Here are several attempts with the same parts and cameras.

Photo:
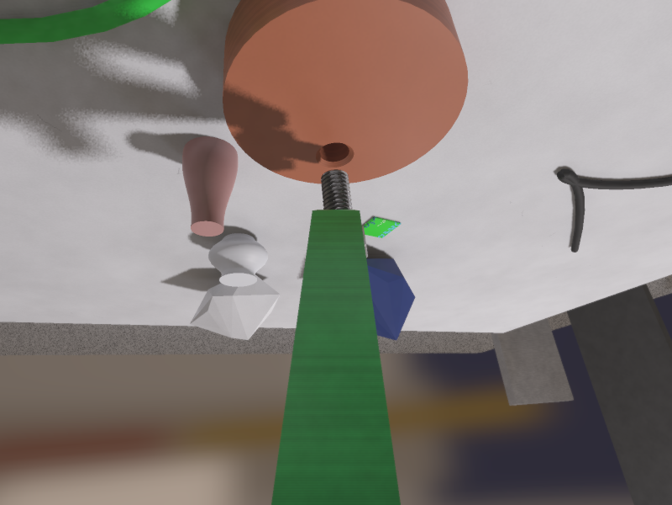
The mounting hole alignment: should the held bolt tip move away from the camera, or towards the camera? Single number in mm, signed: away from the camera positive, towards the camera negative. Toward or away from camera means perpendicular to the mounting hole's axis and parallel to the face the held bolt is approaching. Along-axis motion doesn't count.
-1.3
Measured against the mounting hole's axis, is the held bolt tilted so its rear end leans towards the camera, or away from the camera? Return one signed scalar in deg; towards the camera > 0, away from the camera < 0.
0
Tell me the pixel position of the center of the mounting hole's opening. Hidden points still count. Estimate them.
(334, 155)
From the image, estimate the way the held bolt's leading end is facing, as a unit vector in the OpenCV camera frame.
[-0.09, -0.90, 0.42]

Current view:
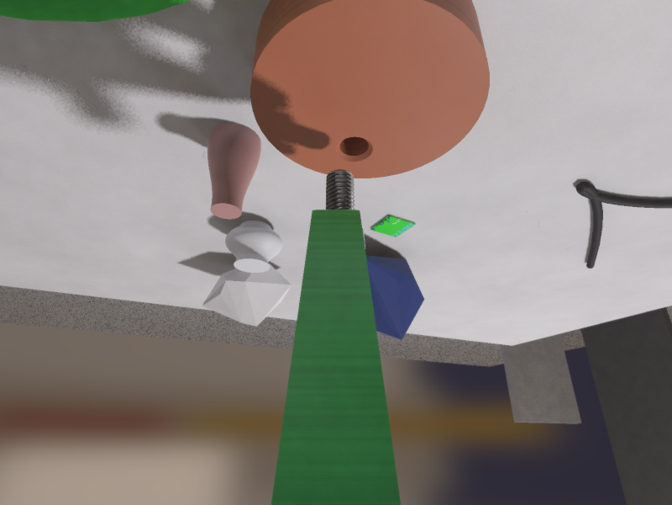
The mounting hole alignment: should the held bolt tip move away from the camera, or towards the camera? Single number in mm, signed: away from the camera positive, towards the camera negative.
1.2
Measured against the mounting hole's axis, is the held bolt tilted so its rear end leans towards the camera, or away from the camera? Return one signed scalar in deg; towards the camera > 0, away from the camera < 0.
0
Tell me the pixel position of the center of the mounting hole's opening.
(354, 149)
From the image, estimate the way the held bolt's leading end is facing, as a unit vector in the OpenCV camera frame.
[0.00, -0.91, 0.42]

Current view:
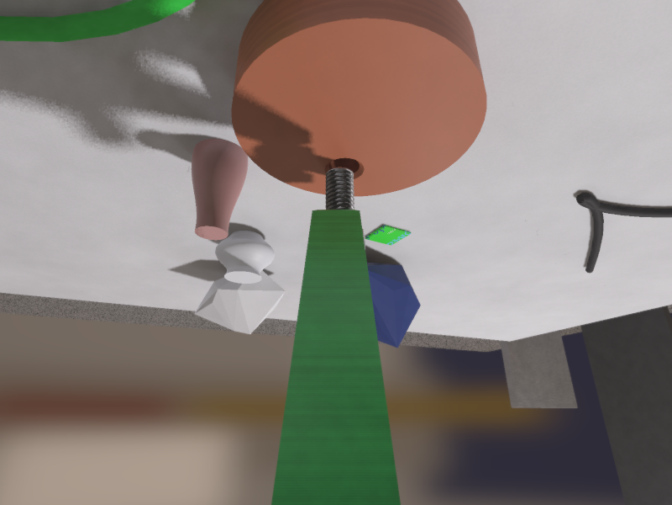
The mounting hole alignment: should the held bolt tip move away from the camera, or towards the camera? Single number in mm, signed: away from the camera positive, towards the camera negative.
0.0
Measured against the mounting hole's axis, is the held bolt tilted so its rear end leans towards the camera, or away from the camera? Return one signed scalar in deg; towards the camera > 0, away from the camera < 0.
-2
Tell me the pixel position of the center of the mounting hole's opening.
(344, 170)
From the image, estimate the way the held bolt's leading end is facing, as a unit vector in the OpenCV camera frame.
[-0.01, -0.93, 0.37]

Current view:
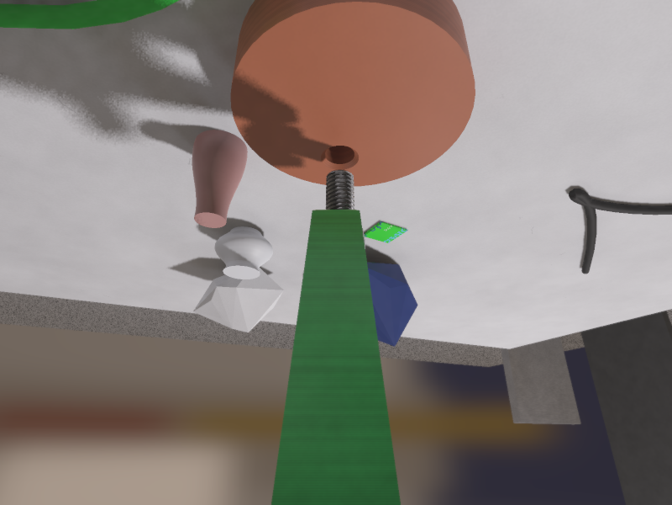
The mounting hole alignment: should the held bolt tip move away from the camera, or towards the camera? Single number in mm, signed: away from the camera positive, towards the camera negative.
0.0
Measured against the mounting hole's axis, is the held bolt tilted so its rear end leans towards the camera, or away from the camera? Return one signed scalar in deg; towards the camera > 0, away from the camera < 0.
0
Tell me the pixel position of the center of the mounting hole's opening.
(339, 158)
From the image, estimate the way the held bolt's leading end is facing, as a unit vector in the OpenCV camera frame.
[0.00, -0.91, 0.42]

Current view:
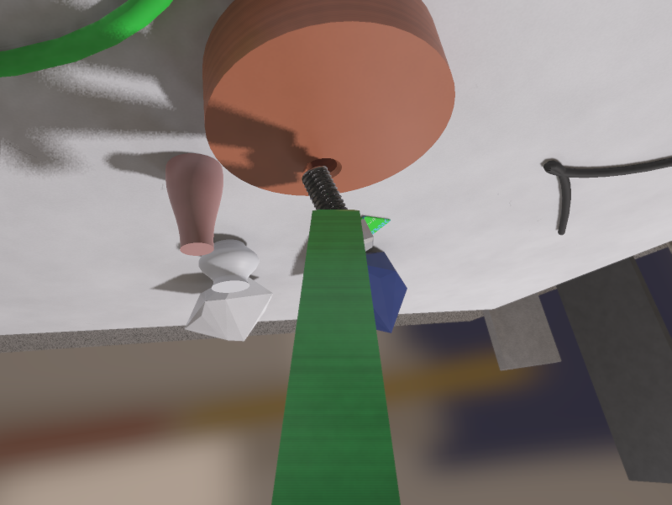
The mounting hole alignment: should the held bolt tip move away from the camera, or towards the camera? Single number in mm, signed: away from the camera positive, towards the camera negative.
3.6
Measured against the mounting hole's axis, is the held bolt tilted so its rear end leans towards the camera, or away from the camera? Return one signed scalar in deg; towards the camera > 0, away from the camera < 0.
-7
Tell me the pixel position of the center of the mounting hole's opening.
(322, 169)
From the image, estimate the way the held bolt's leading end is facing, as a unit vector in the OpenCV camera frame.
[-0.42, -0.88, 0.24]
